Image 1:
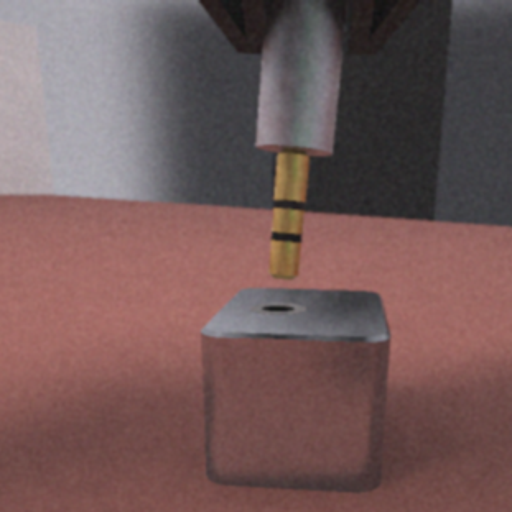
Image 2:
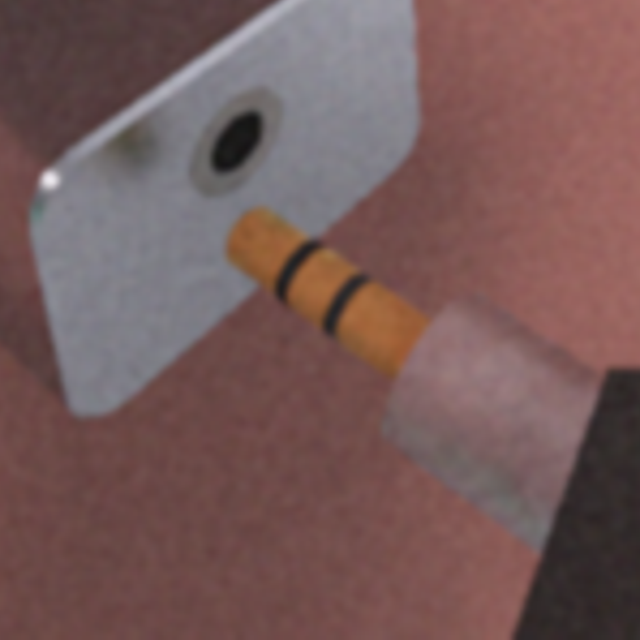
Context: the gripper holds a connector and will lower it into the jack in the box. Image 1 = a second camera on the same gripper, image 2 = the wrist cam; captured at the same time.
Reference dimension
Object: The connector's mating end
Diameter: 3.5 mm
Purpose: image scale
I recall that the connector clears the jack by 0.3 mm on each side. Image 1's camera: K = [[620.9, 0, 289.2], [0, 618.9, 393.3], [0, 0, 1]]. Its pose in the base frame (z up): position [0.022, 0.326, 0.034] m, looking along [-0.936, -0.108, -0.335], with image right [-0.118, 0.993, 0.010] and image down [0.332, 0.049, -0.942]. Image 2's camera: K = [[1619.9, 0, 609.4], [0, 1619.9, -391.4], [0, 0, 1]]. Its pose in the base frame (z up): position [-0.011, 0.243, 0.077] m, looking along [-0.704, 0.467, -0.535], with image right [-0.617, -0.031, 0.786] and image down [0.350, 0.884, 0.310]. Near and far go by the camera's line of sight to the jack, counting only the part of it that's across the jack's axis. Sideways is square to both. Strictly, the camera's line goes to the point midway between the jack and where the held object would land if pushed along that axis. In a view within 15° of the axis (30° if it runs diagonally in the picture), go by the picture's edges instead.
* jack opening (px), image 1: x=278, y=308
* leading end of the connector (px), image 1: x=283, y=278
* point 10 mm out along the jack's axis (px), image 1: x=278, y=225
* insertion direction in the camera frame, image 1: [-0.01, 0.94, 0.34]
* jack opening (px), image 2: x=237, y=142
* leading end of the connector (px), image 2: x=240, y=229
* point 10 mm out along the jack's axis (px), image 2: x=356, y=229
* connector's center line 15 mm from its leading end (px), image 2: x=450, y=377
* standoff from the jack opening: 4.4 mm
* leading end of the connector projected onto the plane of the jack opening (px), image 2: x=190, y=191
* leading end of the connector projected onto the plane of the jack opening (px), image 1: x=282, y=315
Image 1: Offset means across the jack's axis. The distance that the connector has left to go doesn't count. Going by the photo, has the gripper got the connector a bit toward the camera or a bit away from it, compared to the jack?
A bit toward the camera, 3.7 mm.
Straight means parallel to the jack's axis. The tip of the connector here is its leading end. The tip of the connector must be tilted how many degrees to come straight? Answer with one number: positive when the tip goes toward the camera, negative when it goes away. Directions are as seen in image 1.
-4°
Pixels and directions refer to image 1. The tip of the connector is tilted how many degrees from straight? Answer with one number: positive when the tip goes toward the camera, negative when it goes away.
+4°
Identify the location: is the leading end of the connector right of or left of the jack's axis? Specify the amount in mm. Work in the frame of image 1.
0.6 mm right
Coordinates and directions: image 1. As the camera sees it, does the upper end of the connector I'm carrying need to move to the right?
No
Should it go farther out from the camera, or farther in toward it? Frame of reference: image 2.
Farther out from the camera, 0.8 mm.
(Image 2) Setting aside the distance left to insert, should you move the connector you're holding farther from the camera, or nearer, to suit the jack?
Farther
